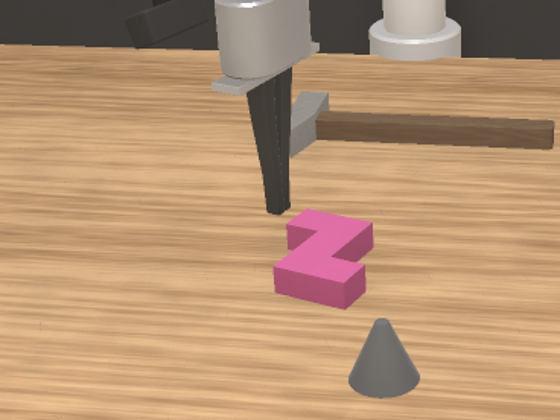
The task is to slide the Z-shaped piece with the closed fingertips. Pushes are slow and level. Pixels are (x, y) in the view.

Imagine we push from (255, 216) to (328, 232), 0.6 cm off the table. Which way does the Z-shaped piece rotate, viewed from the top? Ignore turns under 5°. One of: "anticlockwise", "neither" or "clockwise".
clockwise
